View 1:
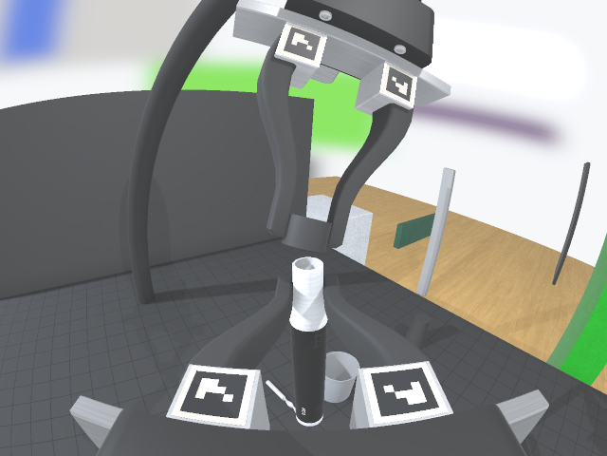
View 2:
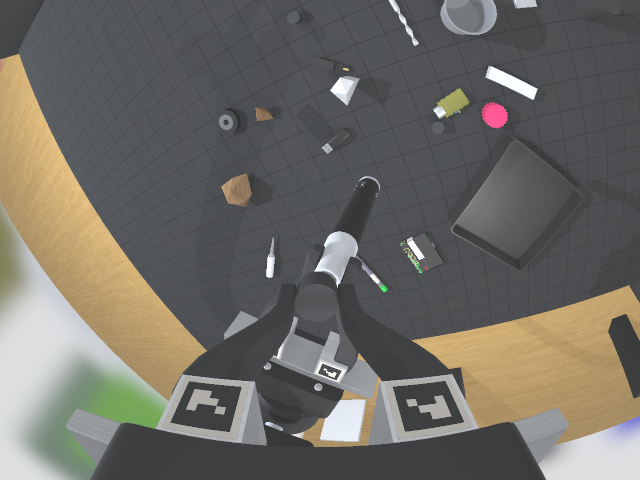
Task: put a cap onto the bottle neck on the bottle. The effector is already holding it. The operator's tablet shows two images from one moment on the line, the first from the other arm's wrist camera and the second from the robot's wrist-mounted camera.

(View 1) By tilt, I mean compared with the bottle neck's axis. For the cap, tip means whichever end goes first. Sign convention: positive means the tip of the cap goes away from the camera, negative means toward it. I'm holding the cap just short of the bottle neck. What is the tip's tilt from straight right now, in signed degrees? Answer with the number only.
-19.0

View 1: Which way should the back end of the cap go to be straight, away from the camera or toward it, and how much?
Toward the camera, 19.0 degrees.

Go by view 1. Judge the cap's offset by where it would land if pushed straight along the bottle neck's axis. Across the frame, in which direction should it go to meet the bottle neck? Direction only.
right

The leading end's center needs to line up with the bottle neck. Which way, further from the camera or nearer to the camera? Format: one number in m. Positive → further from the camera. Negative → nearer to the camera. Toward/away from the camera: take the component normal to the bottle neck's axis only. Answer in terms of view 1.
0.0002

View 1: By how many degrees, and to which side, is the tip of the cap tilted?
14.2° to the left

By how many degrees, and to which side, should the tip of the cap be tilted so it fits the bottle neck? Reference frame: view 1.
14.2° to the right
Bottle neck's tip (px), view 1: [307, 263]
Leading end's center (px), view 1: [303, 247]
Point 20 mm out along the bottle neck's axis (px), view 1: [307, 215]
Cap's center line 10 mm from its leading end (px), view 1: [309, 222]
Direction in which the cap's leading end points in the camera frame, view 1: [-0.23, 0.97, 0.02]
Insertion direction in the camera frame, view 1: [0.02, 0.94, 0.35]
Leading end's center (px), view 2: [317, 289]
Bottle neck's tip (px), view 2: [325, 280]
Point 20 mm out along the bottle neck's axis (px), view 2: [310, 312]
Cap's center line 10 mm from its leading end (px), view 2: [317, 301]
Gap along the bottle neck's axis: 0.0070 m
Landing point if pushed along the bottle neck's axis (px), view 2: [322, 279]
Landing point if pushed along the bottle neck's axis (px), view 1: [303, 263]
